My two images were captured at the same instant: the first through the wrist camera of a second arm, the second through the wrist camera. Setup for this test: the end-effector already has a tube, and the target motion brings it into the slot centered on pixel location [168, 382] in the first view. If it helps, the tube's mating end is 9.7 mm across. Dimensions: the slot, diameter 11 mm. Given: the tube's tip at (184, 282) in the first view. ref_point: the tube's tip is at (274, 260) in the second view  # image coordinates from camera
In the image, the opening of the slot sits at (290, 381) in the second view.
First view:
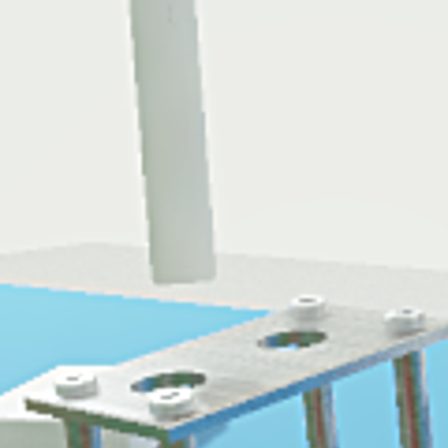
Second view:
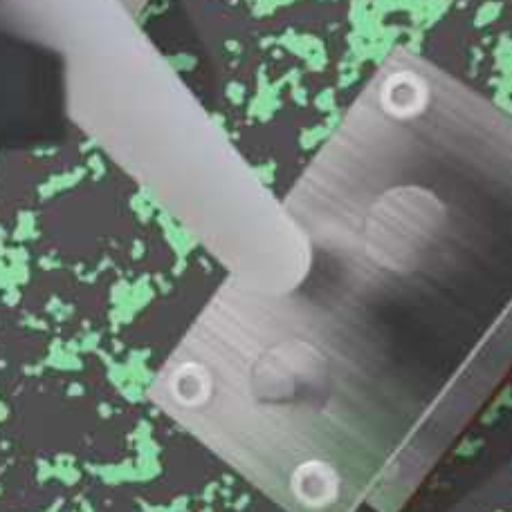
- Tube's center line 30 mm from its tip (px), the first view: (168, 76)
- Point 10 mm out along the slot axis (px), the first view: (159, 314)
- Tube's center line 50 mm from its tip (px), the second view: (142, 115)
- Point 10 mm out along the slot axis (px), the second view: (271, 380)
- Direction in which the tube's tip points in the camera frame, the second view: [0.39, 0.26, 0.88]
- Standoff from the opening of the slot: 0.0109 m
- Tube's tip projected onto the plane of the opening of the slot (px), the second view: (295, 268)
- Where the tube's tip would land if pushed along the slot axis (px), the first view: (193, 354)
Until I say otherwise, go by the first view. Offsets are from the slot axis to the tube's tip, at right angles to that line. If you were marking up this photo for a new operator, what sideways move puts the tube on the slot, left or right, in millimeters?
Left, 4.2 mm
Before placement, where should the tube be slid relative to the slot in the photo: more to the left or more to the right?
It should be slid more to the left.
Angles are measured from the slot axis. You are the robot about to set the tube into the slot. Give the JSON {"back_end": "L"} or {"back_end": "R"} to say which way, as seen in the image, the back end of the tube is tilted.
{"back_end": "R"}
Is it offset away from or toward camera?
Away
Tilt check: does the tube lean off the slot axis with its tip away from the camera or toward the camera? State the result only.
Toward
